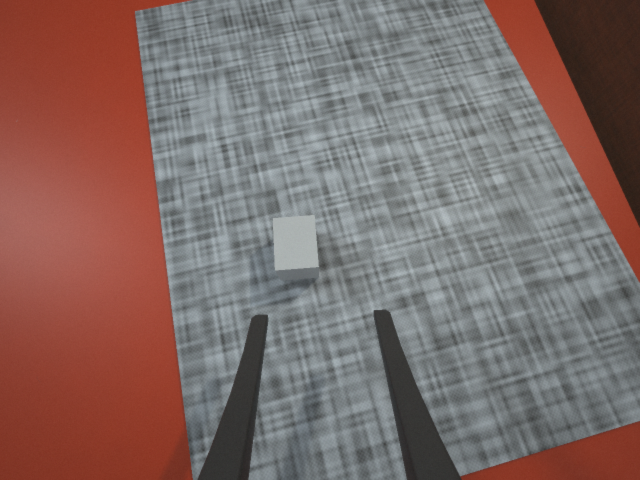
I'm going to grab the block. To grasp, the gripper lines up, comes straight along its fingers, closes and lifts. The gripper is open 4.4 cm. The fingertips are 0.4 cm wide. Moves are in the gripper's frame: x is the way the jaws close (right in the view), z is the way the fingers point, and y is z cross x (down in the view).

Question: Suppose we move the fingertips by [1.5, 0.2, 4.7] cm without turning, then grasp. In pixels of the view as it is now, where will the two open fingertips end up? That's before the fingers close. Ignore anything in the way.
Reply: [305, 254] and [386, 251]

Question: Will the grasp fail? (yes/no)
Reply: yes

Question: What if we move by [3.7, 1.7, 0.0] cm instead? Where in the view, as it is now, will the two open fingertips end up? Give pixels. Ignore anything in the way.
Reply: [355, 341] and [454, 337]

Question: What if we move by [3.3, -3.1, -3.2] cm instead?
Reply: [359, 313] and [509, 307]

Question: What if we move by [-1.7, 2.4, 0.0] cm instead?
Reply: [235, 356] and [332, 352]

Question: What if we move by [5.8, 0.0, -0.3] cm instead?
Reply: [407, 317] and [514, 313]
